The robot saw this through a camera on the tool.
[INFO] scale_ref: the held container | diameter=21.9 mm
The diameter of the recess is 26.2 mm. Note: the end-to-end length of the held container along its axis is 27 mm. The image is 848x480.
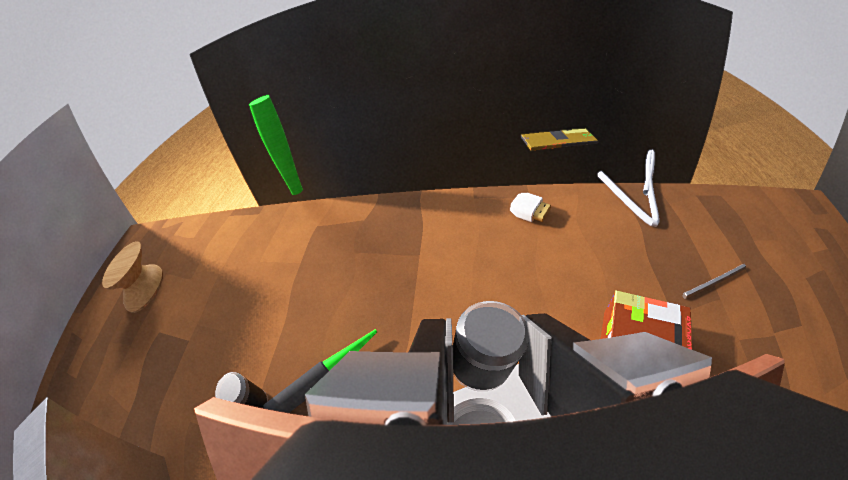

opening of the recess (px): (478, 433)
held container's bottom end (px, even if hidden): (480, 364)
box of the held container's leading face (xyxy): [455, 343, 504, 387]
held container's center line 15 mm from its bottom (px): (487, 346)
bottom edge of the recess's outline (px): (480, 466)
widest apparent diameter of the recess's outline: 69 px
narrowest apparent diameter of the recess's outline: 63 px
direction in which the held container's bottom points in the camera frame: [-0.04, 0.71, 0.70]
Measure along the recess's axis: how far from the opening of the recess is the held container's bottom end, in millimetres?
Hard to tell from nearly end-on: about 13 to 27 mm. A look from the side would settle it.
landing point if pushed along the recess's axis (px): (480, 382)
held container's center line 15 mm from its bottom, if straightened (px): (479, 347)
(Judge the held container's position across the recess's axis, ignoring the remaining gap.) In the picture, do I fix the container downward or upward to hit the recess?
Fix it downward in the picture.
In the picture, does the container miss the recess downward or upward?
It misses upward in the picture.
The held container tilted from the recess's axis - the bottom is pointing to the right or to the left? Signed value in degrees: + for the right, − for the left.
-10
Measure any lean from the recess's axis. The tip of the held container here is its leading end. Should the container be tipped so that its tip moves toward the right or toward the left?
Its tip should move toward the right.
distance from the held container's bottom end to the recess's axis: 22.1 mm
